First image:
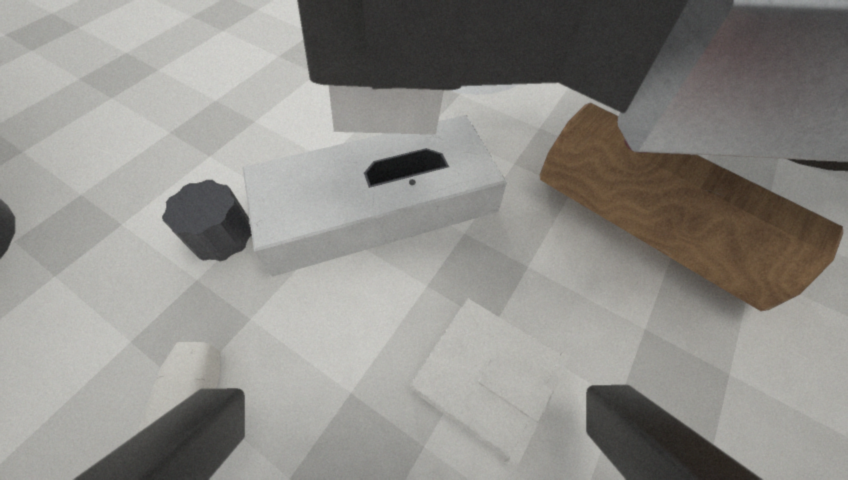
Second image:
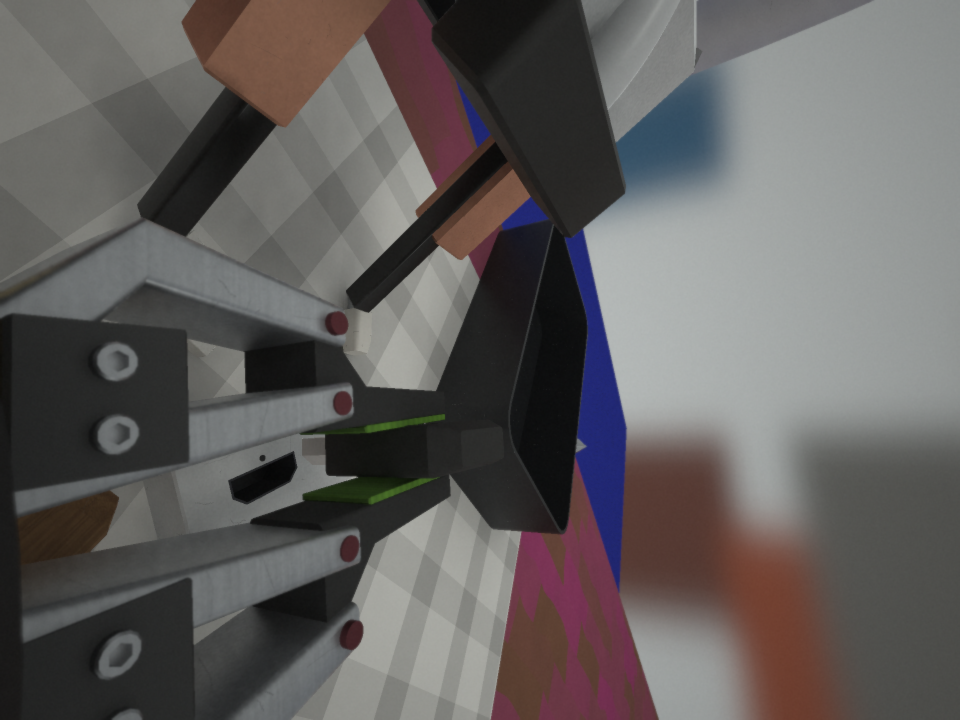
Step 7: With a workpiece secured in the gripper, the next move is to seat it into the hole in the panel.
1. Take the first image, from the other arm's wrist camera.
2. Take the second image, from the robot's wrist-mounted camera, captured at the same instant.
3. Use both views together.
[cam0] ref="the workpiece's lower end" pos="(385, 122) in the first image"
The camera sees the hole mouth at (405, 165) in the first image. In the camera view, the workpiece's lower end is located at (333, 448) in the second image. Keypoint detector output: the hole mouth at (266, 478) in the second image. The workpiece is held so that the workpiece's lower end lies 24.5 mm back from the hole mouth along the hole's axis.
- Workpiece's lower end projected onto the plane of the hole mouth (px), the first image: (391, 189)
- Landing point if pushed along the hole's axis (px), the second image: (278, 449)
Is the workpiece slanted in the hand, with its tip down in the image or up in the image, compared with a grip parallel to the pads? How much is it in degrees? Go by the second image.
Down, 1°
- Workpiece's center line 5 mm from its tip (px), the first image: (385, 104)
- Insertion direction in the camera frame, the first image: [-0.01, 0.53, 0.85]
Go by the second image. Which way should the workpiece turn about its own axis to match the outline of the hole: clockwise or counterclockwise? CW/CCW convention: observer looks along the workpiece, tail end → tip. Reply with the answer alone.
Counterclockwise
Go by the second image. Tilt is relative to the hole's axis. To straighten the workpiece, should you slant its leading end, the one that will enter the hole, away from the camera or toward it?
toward
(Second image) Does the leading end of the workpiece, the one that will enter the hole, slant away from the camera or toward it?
away
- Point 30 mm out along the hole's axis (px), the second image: (337, 480)
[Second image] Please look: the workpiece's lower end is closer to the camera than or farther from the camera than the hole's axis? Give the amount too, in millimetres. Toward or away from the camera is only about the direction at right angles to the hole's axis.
Farther, 3 mm
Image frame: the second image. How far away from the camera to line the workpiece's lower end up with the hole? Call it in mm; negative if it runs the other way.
-3
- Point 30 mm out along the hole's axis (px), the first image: (400, 76)
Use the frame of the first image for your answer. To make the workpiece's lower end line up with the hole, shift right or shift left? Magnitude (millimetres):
Right, 4 mm
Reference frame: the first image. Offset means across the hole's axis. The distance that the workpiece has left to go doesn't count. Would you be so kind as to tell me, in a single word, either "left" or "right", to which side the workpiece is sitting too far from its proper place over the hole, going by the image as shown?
left
